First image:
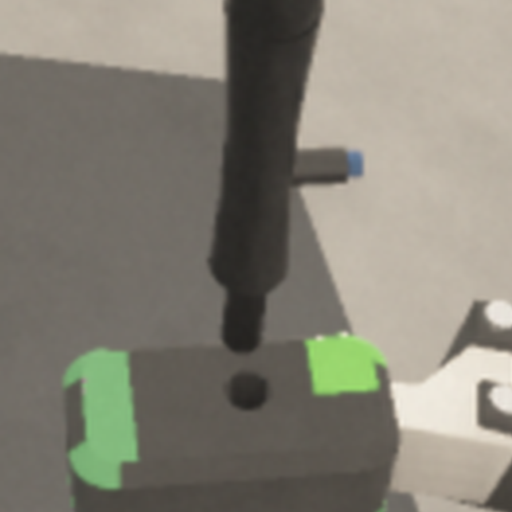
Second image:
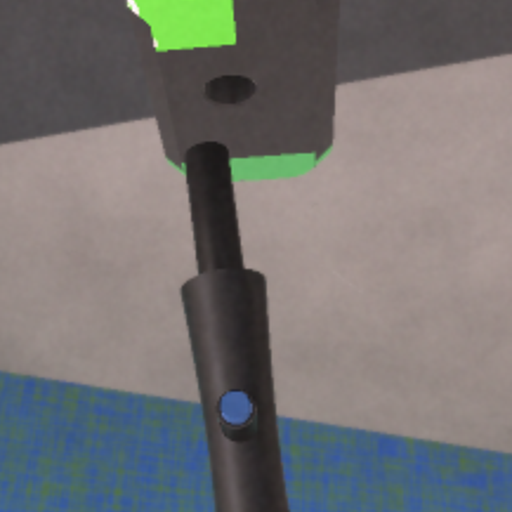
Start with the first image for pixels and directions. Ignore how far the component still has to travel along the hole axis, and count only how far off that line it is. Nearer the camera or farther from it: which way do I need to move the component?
Nearer the camera.
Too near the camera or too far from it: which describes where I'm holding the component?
Too far from it.
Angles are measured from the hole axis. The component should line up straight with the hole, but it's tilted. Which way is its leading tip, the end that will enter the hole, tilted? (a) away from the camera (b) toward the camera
a
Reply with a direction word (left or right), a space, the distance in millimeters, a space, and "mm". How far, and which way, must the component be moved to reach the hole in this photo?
right 1.2 mm
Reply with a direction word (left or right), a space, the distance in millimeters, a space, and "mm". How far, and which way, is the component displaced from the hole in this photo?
left 1.2 mm
